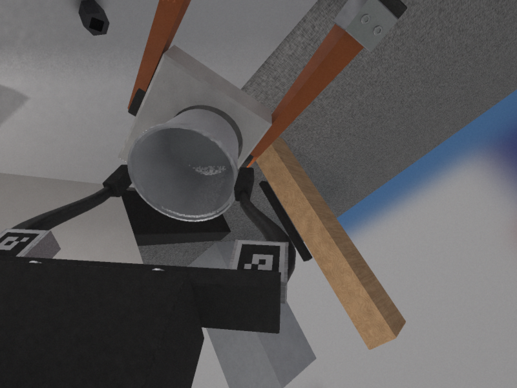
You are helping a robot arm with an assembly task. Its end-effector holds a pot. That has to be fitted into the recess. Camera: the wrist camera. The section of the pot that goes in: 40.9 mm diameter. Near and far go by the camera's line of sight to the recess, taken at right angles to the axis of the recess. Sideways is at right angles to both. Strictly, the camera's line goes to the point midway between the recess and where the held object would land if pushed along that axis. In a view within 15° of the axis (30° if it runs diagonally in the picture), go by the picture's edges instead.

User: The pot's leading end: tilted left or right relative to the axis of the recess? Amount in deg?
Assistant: 5° right
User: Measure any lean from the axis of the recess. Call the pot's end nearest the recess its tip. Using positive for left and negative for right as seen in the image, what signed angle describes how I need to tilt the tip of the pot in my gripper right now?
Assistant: 5°
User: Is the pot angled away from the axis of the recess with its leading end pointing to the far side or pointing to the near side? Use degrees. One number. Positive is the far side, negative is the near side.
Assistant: 1
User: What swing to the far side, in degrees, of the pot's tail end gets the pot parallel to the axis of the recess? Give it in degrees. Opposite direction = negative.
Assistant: 1
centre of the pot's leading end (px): [202, 144]
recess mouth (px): [205, 141]
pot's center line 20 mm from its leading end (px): [193, 161]
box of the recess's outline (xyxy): [167, 105, 242, 172]
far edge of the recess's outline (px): [195, 170]
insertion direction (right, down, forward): [0.02, -0.61, 0.80]
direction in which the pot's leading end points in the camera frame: [0.09, -0.56, 0.82]
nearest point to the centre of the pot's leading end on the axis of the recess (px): [204, 145]
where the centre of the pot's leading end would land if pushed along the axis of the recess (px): [204, 140]
